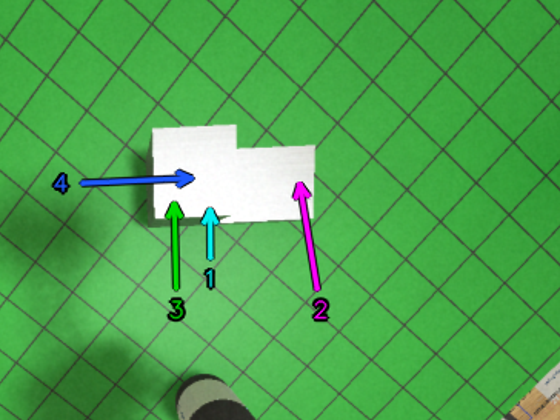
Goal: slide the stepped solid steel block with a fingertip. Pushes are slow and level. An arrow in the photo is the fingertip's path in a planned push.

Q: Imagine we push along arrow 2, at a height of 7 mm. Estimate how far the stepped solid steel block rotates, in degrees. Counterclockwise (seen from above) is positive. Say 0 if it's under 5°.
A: 21
